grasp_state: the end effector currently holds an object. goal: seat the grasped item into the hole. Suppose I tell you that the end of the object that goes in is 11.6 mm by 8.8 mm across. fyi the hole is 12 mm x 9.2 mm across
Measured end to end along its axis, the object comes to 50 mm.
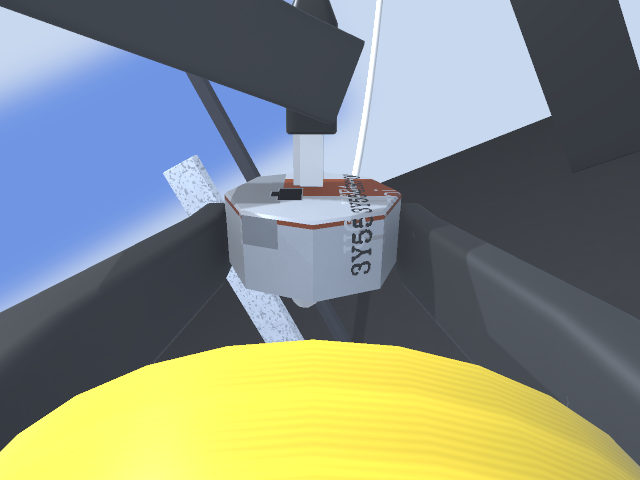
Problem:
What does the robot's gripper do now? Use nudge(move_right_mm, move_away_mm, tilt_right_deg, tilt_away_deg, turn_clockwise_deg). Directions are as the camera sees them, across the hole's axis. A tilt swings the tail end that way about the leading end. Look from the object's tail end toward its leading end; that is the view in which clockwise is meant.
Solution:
nudge(-6.7, -1.1, 0, -8, -2)

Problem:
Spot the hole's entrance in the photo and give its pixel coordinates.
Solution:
[290, 194]

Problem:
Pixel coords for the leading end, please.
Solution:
[312, 184]

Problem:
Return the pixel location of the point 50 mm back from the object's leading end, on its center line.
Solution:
[311, 5]

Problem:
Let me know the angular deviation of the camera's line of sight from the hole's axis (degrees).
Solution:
73°

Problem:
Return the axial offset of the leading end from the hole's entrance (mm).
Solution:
3 mm

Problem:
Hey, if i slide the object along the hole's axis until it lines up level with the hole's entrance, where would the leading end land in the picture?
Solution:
[312, 192]

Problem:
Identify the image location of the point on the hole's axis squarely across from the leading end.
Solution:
[290, 185]
